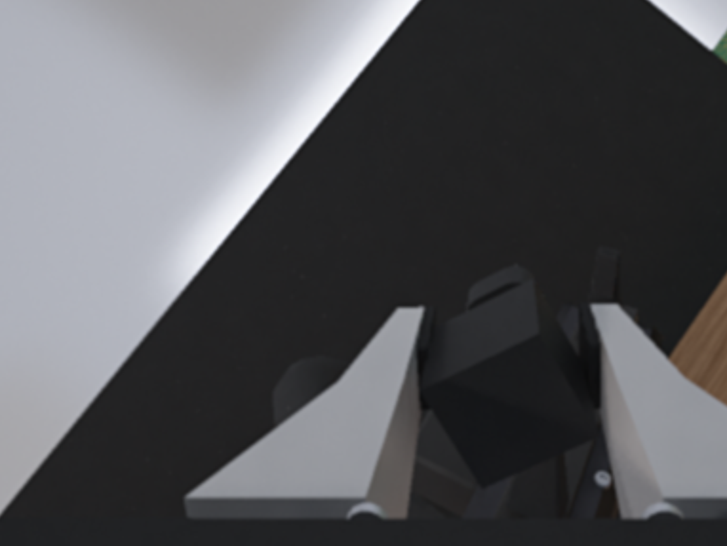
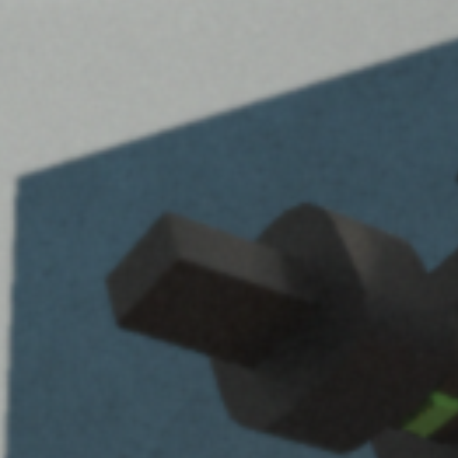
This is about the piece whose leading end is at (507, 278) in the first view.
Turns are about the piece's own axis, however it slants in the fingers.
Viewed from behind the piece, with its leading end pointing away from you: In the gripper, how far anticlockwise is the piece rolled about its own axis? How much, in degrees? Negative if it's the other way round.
27
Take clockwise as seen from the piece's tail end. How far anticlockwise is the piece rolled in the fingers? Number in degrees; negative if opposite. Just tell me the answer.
27
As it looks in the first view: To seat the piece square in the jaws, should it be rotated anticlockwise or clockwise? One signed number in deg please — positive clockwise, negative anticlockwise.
27
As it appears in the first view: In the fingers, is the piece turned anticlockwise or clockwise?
anticlockwise
